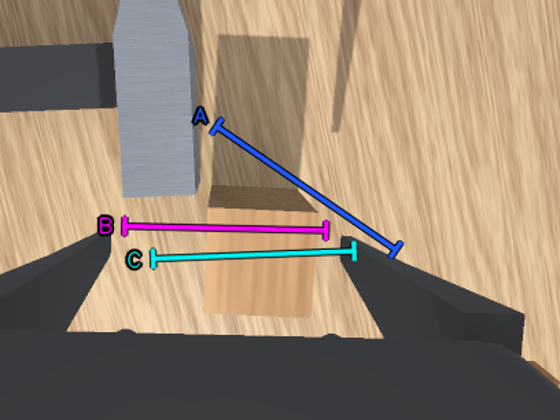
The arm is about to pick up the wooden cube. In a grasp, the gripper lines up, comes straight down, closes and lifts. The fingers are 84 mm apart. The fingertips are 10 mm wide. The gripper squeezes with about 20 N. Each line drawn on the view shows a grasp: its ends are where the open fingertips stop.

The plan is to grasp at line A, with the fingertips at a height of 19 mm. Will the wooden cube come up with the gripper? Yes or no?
No
